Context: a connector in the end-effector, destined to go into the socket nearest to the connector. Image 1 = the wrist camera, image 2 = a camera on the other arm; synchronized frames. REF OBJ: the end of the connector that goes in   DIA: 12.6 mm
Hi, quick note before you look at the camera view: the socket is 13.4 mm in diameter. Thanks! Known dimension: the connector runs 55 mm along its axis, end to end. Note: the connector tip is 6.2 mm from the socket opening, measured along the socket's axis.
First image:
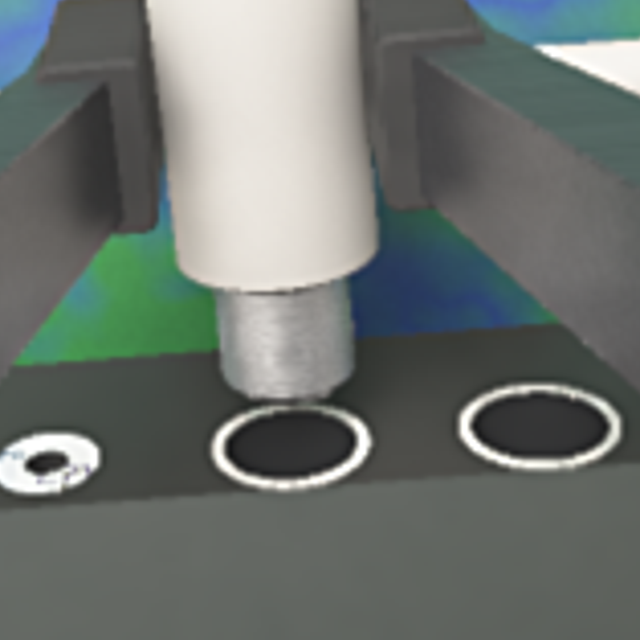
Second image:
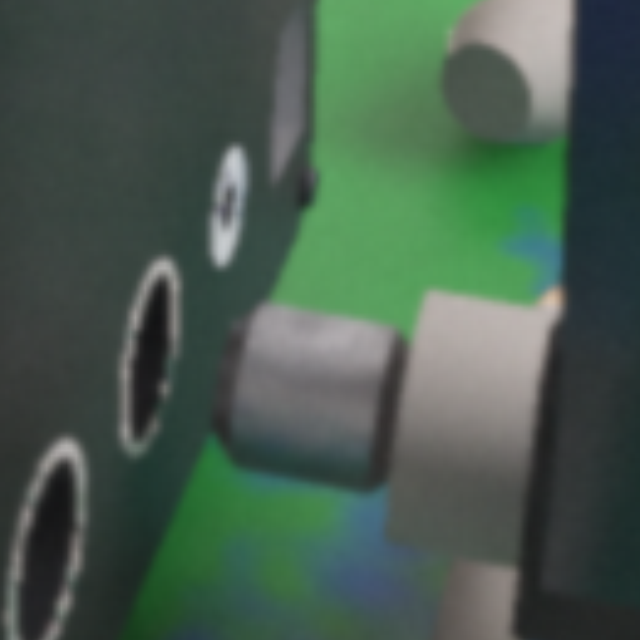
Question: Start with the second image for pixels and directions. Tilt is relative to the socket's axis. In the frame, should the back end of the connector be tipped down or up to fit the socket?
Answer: up
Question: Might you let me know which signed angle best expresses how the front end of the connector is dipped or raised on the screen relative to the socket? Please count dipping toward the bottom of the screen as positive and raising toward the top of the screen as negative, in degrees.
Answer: -1.5°
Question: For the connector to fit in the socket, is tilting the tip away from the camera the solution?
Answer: Yes
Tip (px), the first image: (290, 384)
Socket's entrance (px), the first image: (290, 444)
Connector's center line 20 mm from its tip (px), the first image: (271, 188)
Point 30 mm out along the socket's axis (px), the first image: (264, 156)
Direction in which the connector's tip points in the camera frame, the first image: [0.12, 0.95, 0.29]
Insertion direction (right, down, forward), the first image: [0.11, 0.94, 0.33]
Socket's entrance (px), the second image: (150, 356)
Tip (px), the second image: (226, 380)
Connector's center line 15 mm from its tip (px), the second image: (422, 418)
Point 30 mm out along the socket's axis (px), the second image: (544, 421)
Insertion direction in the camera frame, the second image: [-0.96, -0.12, 0.26]
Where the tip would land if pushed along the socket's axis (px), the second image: (148, 367)
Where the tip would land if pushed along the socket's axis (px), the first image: (295, 440)
